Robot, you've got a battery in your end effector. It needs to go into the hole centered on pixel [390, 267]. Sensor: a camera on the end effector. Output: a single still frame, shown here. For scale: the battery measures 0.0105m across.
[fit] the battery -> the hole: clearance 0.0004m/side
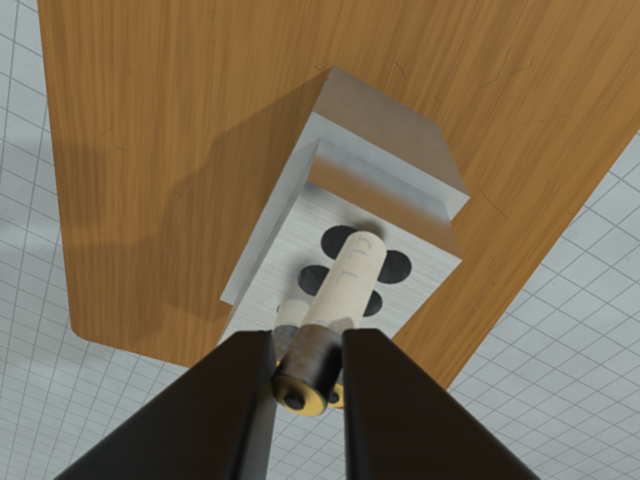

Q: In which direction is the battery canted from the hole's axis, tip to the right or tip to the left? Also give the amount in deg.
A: Right, 14.3 degrees
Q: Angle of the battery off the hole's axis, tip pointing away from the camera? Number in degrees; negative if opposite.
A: -1.3
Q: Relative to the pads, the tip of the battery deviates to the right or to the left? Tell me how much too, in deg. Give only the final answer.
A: Right, 19.2 degrees
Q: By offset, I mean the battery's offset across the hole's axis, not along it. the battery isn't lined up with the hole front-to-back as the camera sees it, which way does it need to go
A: back, away from the camera
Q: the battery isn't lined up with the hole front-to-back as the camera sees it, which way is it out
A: forward, toward the camera
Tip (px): (366, 248)
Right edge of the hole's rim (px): (411, 267)
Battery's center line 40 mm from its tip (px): (305, 378)
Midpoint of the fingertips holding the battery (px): (309, 361)
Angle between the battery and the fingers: 21.3 degrees
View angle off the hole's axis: 36.5 degrees
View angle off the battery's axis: 38.3 degrees
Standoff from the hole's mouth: 2.6 mm
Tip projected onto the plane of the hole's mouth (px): (366, 242)
